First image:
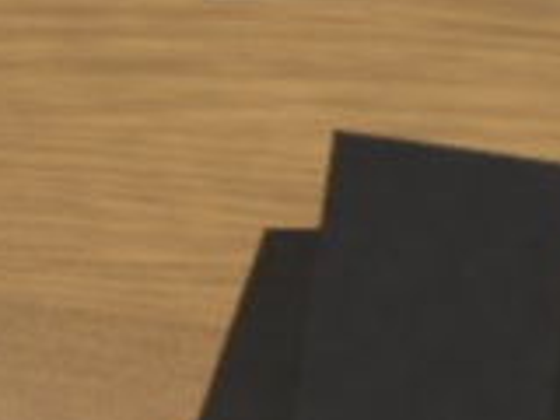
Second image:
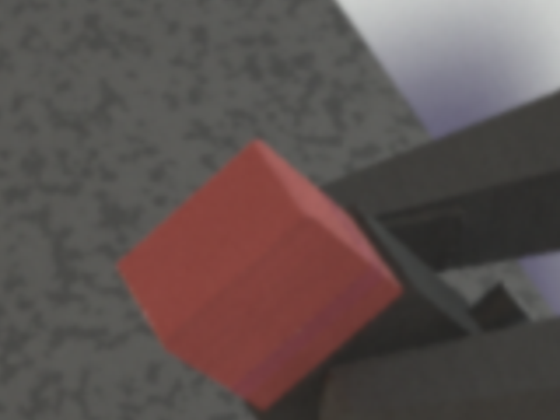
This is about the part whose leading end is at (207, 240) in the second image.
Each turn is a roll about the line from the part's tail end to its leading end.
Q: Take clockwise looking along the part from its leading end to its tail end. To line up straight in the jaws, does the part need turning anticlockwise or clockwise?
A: clockwise

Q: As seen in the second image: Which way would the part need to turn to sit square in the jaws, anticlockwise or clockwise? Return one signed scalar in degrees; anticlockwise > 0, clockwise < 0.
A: -9
